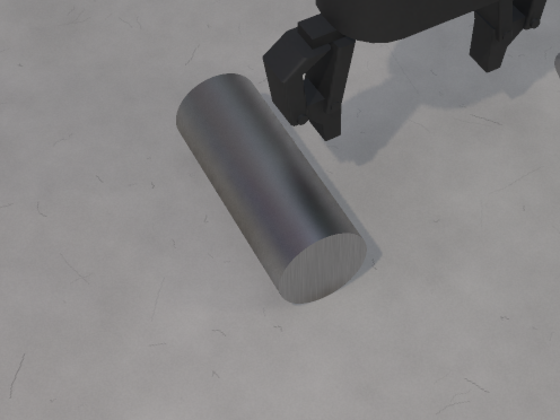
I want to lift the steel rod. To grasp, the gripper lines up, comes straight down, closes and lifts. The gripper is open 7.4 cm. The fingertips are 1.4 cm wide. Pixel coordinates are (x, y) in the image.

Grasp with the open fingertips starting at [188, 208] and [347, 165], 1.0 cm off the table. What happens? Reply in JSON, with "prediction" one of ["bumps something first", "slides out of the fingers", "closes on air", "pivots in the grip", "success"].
{"prediction": "success"}
